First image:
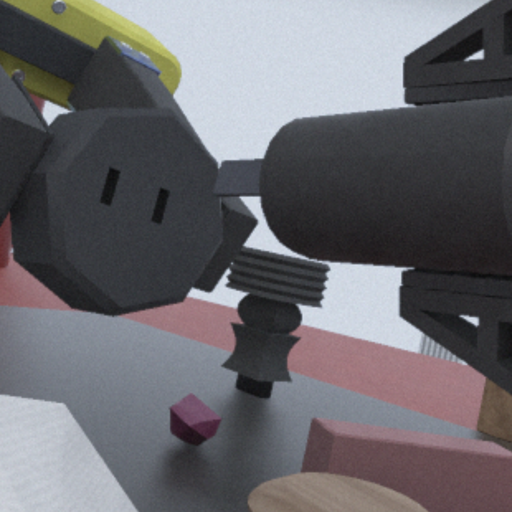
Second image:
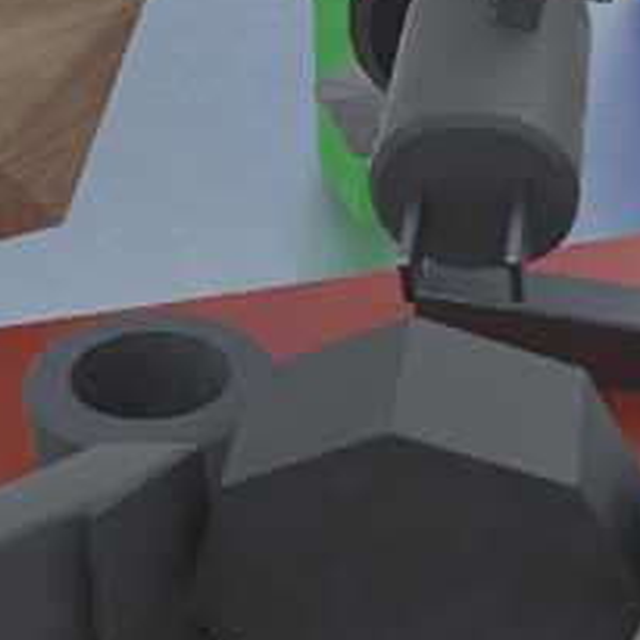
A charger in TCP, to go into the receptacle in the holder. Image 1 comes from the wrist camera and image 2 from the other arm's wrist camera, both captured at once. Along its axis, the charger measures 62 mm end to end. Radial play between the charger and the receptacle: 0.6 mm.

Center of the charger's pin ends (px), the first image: [244, 190]
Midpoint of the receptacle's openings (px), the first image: [136, 196]
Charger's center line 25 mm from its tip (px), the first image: [346, 189]
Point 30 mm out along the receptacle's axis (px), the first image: [230, 196]
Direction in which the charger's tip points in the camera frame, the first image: [-0.71, 0.00, 0.70]
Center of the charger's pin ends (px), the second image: [460, 283]
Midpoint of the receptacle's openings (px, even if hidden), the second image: [472, 465]
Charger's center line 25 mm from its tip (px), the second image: [479, 165]
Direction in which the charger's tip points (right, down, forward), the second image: [0.00, 0.72, -0.70]
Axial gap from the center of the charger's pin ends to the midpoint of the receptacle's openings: 29 mm
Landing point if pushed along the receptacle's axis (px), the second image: [434, 449]
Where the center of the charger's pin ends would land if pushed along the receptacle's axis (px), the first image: [153, 191]
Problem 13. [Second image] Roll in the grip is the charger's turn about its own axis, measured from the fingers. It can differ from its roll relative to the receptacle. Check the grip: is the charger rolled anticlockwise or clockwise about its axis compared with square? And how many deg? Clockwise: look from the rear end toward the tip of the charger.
Clockwise, 19°
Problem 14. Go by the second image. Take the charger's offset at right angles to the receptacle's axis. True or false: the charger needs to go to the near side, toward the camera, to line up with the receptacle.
False
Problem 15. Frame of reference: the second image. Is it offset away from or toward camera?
Toward
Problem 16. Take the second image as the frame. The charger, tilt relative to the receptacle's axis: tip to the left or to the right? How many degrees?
0°
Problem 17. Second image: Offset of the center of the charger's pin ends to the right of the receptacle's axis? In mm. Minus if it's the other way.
-4
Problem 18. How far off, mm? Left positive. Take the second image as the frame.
4 mm
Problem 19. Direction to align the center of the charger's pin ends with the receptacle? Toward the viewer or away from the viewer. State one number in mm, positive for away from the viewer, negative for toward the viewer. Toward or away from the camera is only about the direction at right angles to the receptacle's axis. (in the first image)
-4
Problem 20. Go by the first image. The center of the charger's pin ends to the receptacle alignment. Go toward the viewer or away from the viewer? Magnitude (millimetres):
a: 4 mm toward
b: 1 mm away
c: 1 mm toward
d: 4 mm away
a
